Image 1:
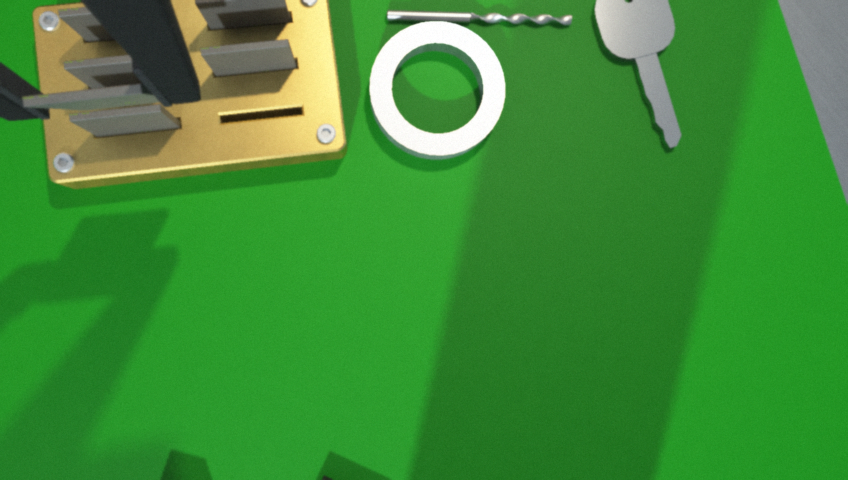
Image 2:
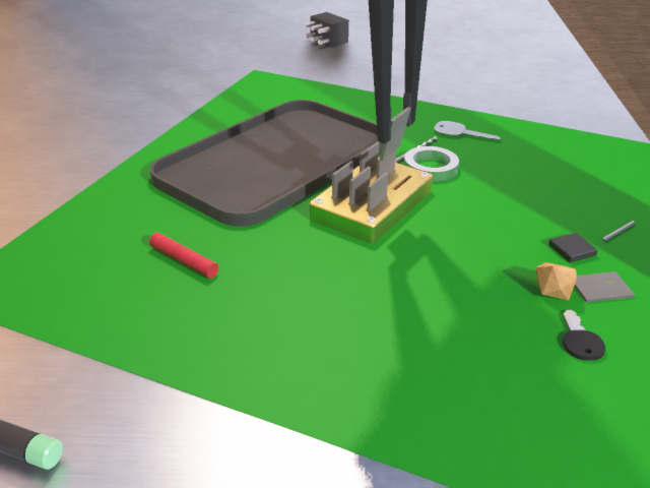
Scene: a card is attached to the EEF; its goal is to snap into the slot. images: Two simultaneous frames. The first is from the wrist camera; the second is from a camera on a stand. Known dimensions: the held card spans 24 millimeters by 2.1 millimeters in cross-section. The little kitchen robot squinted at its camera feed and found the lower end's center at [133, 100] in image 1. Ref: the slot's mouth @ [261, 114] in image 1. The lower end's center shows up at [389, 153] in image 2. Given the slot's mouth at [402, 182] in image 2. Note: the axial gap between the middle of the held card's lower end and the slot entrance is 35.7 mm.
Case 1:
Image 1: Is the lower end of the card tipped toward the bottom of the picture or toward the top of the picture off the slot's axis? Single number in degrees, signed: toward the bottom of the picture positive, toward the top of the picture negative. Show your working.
Lower end at [133, 100]
30 mm back along its center line: [85, 95]
If it were straight, that would be at [87, 64]
The difference has a component of 30.2 px toward the bottom of the picture
At about 4.75 px/mm, that's 30.2 / 4.75 = 6.4 mm
Its rear end leans asin(6.4 / 30) = 12° that way, so its lower end points toward the top of the picture
So: -12
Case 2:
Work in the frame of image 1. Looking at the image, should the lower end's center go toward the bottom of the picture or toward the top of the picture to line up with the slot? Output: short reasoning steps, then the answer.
Lower end at [133, 100], slot at [261, 114]
Gap along the axis ≈ 35.7 mm
Pushed straight in, it lands at [172, 131]
Its miss has a component of 18.2 px toward the bottom of the picture
Scale that way ≈ 3.31 px/mm
Offset = 18.2 / 3.31 = 5.5 mm
So: Up
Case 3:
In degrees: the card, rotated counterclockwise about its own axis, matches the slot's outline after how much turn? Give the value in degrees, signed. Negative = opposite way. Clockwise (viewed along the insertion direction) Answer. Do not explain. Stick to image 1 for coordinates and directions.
0
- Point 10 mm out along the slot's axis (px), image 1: [256, 106]
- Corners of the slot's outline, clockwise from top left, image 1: [219, 114], [301, 105], [302, 114], [220, 123]
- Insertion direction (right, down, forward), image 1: [-0.08, 0.07, 0.99]
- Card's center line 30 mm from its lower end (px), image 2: [400, 116]
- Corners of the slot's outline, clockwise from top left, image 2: [392, 188], [408, 175], [411, 176], [395, 189]
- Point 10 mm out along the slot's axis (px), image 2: [403, 170]
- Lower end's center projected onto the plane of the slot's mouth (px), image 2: [386, 198]
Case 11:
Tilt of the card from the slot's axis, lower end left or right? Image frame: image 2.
Left
